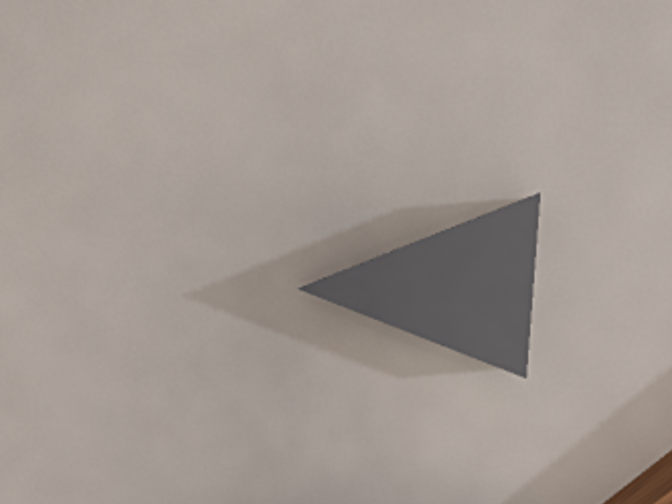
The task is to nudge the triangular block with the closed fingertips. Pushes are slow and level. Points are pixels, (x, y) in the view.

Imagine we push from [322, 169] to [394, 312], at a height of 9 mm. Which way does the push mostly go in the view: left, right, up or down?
down

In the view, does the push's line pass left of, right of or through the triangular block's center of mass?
Left of it

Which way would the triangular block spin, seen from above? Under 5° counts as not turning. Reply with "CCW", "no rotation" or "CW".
CCW
